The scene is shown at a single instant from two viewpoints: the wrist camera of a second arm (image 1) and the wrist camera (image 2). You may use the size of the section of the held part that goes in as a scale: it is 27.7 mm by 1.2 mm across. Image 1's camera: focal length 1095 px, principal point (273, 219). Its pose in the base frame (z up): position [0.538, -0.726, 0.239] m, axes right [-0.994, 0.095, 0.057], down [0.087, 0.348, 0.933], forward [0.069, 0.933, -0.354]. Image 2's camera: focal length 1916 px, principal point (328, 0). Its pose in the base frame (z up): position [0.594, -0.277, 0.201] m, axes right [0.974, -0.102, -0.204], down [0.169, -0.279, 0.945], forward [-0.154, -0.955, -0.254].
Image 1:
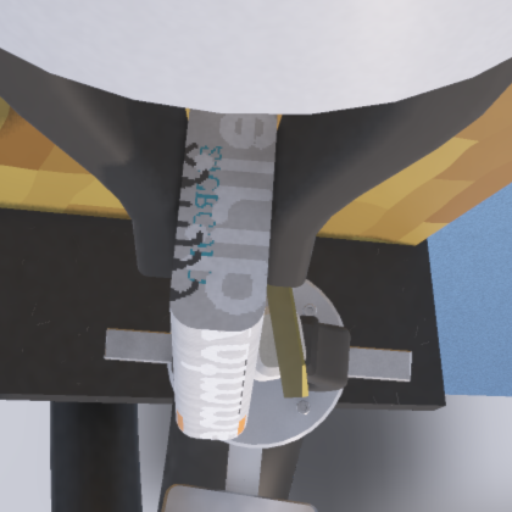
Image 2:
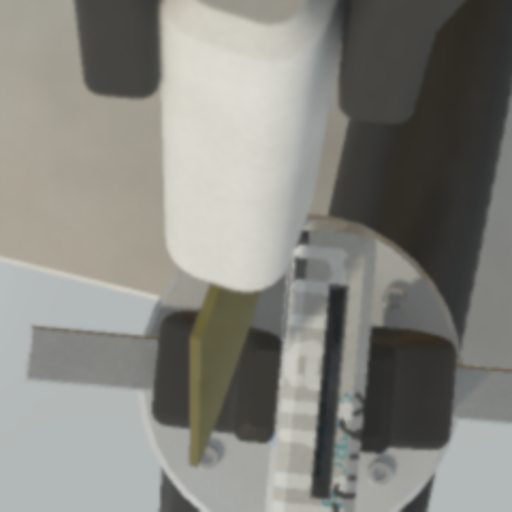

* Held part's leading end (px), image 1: (295, 318)
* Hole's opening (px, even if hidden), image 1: (217, 296)
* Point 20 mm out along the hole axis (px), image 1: (215, 336)
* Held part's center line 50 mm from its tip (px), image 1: (280, 335)
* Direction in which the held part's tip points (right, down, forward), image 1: [0.05, -0.16, -0.99]
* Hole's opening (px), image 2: (329, 390)
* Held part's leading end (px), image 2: (227, 382)
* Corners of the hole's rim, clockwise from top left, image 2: (329, 283), (349, 285), (330, 500), (309, 498)
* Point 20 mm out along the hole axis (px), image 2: (336, 396)
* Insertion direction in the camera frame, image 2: [-0.04, 0.17, 0.99]
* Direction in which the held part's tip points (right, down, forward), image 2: [-0.07, 0.44, 0.90]
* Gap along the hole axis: 8.0 mm
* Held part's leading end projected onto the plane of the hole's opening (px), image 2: (228, 380)
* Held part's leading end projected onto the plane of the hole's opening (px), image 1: (299, 302)
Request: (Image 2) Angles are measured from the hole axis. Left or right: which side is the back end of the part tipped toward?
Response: Right
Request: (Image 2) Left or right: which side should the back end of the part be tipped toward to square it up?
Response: Left
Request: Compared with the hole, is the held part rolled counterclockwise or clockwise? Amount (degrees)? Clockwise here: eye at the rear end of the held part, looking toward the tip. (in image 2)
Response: Clockwise, 14 deg
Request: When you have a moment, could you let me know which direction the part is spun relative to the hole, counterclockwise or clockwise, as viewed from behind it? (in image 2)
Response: Clockwise
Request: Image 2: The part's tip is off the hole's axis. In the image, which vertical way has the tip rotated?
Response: Down
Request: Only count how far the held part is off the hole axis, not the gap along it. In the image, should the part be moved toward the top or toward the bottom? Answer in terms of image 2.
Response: Bottom
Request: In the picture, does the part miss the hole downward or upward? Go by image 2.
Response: It misses upward in the picture.
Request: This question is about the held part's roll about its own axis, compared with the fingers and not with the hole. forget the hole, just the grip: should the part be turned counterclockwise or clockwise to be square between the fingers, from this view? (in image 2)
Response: counterclockwise
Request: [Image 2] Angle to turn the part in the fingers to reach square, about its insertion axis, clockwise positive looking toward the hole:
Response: -14°
